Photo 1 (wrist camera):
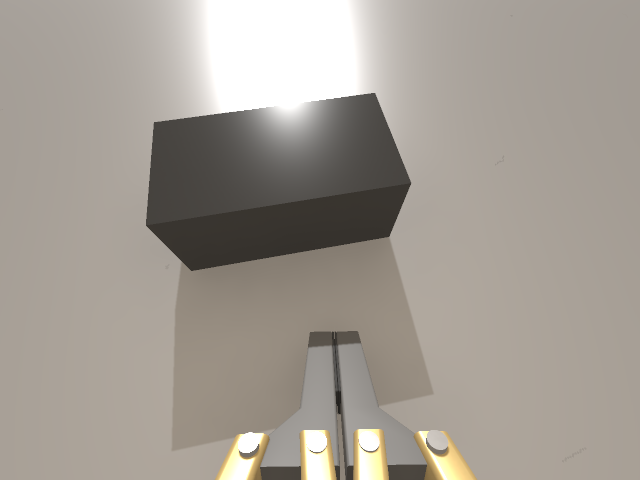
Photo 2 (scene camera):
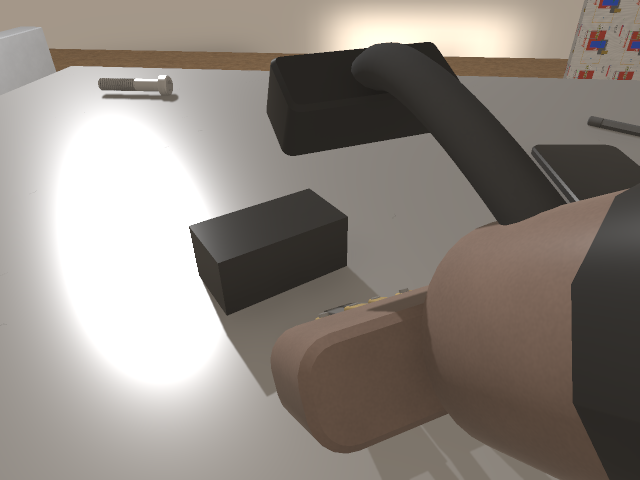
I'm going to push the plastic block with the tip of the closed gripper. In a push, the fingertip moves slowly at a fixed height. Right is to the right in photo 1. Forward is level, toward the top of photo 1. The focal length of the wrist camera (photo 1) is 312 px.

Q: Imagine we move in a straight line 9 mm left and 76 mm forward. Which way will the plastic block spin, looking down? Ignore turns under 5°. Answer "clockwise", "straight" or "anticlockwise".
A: anticlockwise
